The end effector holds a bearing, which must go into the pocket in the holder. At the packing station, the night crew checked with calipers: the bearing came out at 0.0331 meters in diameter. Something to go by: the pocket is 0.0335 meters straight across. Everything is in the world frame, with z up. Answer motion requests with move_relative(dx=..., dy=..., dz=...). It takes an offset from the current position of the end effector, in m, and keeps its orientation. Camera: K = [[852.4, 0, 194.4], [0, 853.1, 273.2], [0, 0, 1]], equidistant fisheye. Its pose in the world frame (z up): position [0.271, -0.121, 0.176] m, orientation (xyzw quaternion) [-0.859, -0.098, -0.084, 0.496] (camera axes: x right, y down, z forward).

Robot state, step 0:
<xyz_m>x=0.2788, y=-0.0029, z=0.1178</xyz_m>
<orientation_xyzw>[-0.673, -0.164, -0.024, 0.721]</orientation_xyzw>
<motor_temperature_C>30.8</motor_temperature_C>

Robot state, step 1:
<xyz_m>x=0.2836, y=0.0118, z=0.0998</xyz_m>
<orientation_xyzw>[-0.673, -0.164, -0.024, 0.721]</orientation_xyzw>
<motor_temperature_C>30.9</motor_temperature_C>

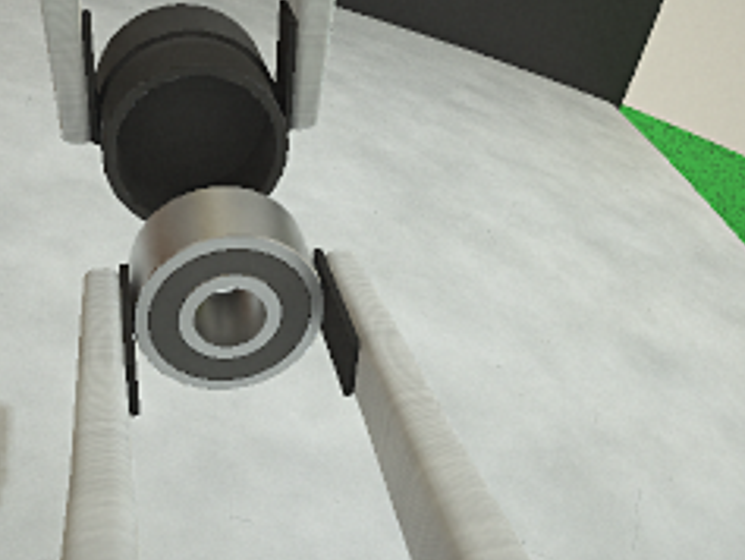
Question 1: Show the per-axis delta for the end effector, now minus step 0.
x=0.0048, y=0.0147, z=-0.0180

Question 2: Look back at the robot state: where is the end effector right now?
x=0.2836, y=0.0118, z=0.0998
